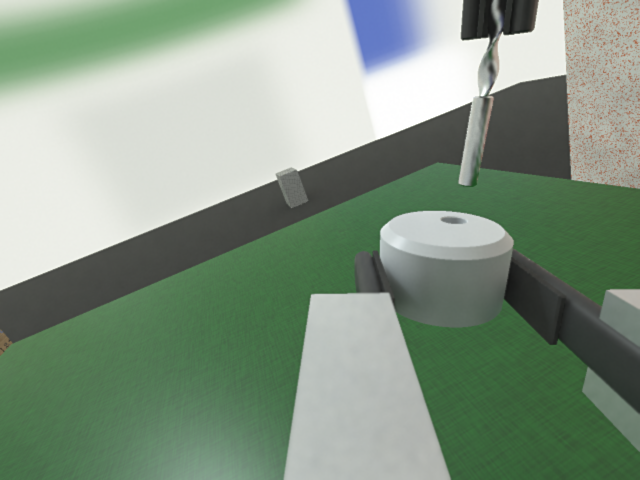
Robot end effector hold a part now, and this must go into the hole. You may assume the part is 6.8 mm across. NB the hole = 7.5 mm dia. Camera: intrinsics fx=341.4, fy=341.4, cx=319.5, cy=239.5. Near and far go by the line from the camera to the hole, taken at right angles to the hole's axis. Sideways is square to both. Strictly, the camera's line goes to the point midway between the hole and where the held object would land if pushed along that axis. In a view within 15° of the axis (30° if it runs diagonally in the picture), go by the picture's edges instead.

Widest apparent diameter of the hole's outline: 26 px
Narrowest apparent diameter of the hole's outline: 7 px
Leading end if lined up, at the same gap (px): (455, 209)
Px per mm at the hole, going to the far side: 1.0
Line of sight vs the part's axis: 77°
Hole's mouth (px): (453, 219)
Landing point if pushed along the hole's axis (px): (466, 193)
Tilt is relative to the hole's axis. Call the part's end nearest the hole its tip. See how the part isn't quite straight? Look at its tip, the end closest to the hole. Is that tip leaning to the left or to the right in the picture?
Left
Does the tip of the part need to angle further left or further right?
Further right
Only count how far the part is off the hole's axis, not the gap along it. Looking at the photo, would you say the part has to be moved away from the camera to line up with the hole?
No
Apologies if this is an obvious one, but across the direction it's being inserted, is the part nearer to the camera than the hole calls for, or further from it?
further
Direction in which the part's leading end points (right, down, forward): [-0.01, 0.92, 0.40]
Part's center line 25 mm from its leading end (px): (479, 118)
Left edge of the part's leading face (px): (459, 184)
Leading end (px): (467, 185)
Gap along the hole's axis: 3.2 mm
